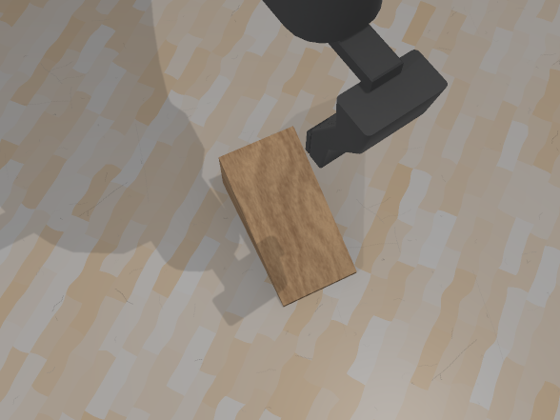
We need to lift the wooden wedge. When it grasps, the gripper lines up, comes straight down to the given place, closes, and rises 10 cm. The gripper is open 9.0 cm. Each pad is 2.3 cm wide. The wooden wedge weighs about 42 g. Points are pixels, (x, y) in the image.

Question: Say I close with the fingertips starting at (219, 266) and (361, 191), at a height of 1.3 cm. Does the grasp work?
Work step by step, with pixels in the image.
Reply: Way in: clear.
The fingers overlap it by 0.9 cm from their tips.
Width at the pads: 4.5 cm
Once gripped, the pads press on it about 5° from head-on.
Weight: about 42 g
Center of mass: (279, 202), 1.6 cm horizontally from the middle of where it's gripped
The pads can hold that.
Answer: Yes.
